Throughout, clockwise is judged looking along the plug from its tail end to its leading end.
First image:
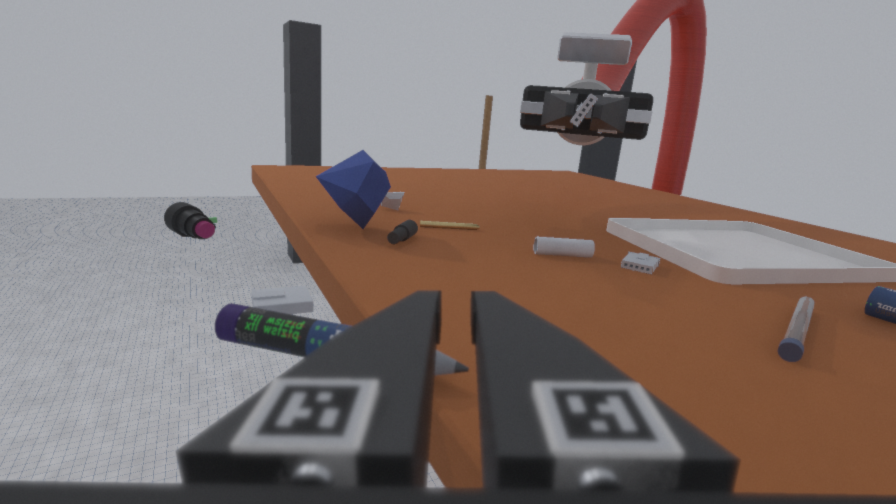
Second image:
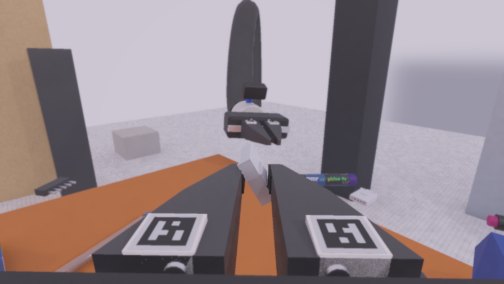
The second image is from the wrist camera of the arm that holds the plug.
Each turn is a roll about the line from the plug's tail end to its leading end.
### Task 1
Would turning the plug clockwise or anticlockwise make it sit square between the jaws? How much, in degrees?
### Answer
Clockwise, 29 degrees

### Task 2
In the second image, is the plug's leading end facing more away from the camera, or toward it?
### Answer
Away

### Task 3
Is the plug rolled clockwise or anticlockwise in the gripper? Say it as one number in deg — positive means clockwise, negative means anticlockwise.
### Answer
-29
